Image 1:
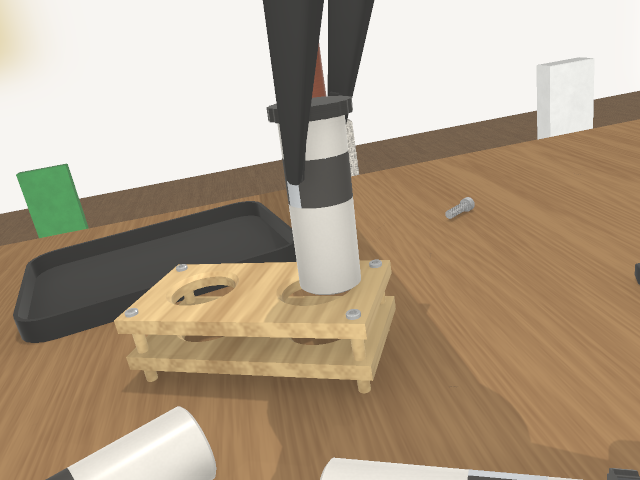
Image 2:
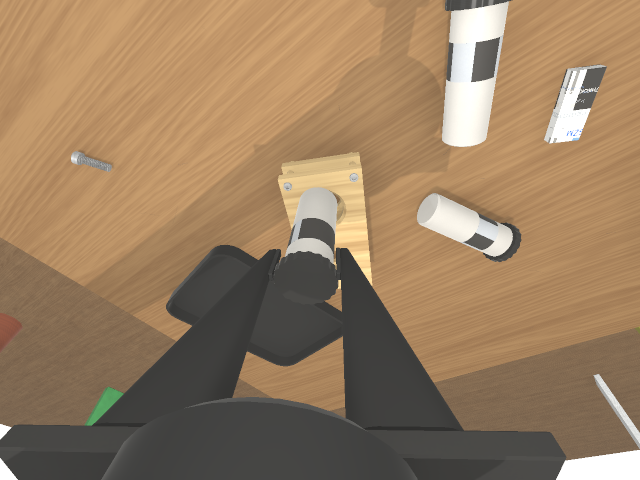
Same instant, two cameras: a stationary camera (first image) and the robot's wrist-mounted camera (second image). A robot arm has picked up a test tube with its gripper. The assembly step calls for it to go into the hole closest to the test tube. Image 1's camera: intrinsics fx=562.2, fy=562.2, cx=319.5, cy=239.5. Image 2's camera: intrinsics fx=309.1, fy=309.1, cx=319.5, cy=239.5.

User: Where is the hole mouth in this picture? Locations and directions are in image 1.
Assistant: (315, 286)
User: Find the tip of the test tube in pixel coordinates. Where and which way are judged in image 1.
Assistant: (330, 282)
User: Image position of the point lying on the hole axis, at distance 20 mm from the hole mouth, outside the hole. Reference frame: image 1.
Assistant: (307, 243)
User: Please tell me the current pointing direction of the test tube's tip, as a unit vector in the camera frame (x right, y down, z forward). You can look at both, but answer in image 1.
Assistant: [0.12, 0.94, 0.33]
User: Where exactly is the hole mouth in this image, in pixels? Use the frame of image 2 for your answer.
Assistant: (322, 210)
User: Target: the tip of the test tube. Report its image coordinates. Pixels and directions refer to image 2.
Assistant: (318, 203)
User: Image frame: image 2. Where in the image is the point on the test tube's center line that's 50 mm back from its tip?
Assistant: (310, 250)
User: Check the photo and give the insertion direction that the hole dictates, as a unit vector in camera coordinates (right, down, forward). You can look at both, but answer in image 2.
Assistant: [0.03, -0.63, 0.78]
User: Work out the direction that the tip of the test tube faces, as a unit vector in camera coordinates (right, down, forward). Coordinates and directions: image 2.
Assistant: [0.08, -0.61, 0.79]
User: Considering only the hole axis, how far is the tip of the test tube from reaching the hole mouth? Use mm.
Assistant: 0.7 mm
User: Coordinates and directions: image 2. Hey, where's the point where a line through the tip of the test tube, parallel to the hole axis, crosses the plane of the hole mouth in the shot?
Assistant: (318, 202)
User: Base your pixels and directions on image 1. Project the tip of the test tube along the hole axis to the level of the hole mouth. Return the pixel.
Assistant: (330, 284)
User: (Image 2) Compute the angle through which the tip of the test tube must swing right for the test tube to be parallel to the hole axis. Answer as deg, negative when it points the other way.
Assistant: -3
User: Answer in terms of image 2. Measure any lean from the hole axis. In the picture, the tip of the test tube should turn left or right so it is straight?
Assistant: left
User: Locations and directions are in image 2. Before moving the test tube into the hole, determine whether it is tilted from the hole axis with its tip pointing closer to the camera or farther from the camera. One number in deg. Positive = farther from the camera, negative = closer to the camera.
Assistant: 1
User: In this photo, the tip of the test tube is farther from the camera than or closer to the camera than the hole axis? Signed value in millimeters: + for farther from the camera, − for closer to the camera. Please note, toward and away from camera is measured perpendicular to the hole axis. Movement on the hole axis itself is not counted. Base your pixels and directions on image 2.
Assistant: -6.1
